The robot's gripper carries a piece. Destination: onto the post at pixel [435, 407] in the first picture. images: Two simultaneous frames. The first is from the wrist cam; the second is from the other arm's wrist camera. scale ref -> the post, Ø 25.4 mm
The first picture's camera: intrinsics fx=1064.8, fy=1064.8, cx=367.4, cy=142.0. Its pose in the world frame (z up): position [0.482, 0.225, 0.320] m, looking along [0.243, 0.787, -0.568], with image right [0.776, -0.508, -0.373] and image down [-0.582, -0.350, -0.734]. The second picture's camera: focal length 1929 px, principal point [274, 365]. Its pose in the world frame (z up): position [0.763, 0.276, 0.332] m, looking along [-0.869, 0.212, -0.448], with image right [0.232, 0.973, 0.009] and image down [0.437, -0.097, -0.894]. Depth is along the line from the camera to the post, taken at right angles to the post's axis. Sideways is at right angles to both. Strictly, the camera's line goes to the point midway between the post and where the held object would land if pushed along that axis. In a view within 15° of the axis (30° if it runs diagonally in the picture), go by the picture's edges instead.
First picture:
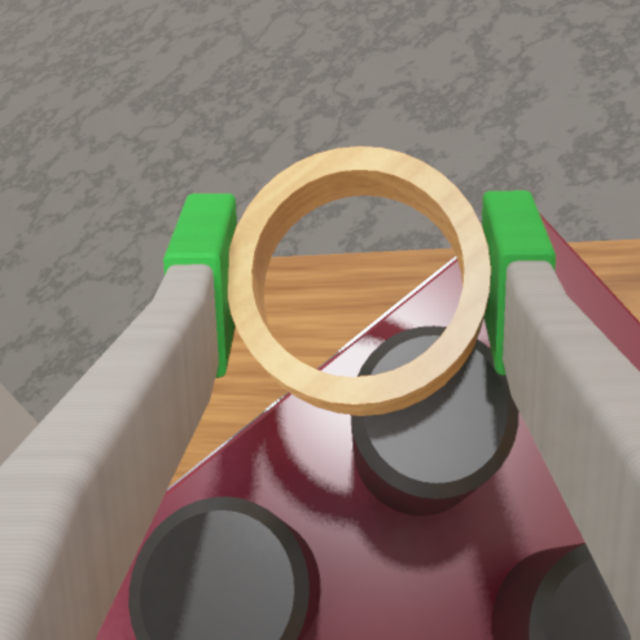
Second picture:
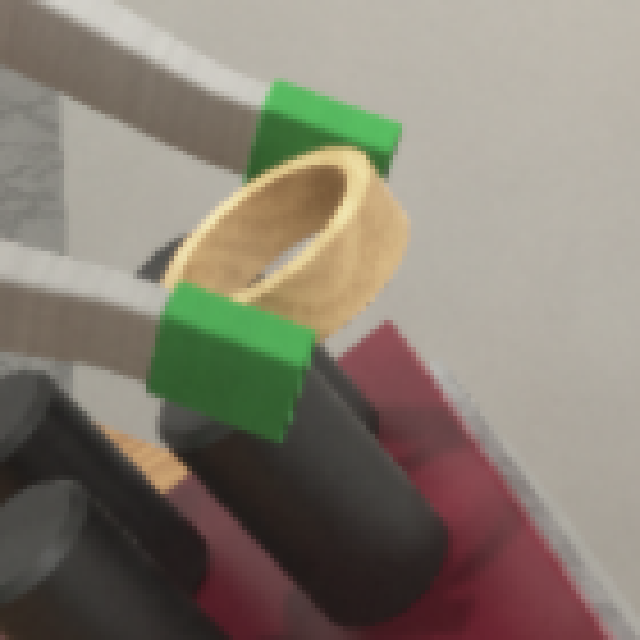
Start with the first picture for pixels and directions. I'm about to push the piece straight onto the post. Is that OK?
No. Swing the piece's tail end 4° right, pivoting on its leading end. Move the piece 1.1 cm right and 1.7 cm toward the bottom of the picture. Then guide it straight on.
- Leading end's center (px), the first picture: [362, 289]
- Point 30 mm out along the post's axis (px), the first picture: [450, 370]
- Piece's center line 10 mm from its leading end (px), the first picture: [358, 272]
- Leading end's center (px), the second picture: [305, 287]
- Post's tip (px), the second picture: [215, 378]
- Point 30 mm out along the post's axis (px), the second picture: [94, 243]
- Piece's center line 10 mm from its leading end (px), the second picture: [268, 238]
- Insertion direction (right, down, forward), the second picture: [0.57, 0.66, 0.49]
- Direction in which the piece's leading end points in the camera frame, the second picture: [0.55, 0.71, 0.44]
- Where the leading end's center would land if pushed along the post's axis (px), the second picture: [320, 305]
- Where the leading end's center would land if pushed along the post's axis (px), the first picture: [362, 296]
